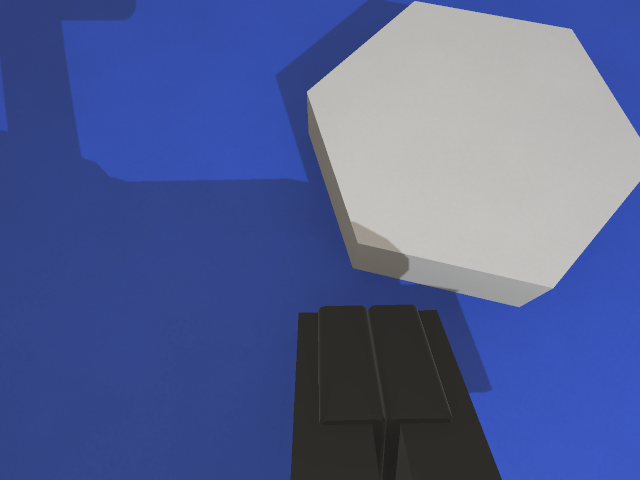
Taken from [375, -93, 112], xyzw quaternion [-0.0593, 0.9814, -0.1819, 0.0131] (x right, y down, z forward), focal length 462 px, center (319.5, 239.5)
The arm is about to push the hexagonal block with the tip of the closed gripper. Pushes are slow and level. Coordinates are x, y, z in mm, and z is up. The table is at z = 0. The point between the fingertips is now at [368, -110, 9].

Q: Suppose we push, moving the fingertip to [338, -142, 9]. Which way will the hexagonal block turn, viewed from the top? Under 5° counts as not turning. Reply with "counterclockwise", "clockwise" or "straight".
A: counterclockwise
